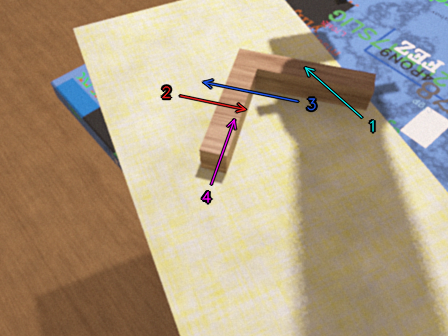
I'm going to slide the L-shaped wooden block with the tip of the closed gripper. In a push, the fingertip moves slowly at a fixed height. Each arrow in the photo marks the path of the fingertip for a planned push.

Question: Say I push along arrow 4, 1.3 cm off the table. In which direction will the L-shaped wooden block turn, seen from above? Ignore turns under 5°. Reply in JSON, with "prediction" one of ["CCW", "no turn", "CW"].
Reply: {"prediction": "CW"}
